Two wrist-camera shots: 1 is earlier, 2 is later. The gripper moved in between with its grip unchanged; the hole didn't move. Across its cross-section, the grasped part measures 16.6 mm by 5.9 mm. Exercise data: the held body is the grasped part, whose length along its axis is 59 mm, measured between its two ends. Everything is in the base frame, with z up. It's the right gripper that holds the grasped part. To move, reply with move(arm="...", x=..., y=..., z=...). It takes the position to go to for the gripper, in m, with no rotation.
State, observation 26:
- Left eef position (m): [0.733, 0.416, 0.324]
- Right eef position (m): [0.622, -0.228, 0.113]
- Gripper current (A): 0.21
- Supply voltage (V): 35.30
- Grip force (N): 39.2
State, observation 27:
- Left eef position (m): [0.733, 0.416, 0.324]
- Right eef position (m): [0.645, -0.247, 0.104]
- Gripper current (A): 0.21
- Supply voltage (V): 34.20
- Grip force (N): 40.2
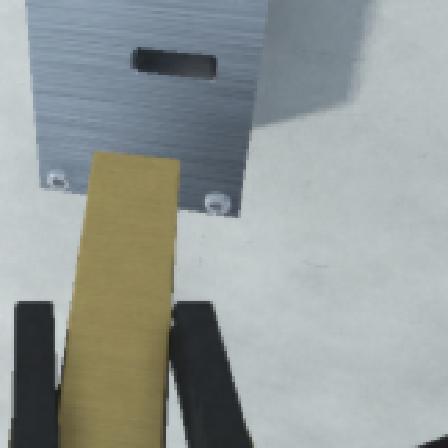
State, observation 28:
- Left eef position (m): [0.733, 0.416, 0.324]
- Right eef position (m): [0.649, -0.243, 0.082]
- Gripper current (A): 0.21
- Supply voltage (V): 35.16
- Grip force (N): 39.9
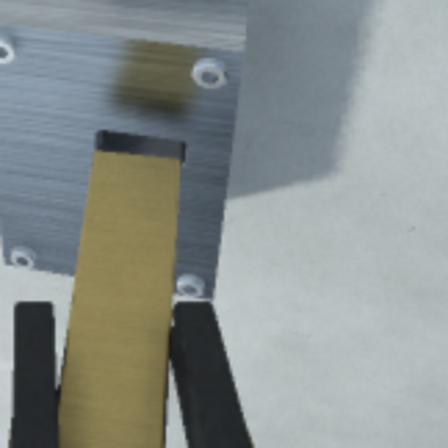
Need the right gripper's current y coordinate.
-0.243 m
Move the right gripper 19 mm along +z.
move(arm="right", x=0.649, y=-0.243, z=0.101)
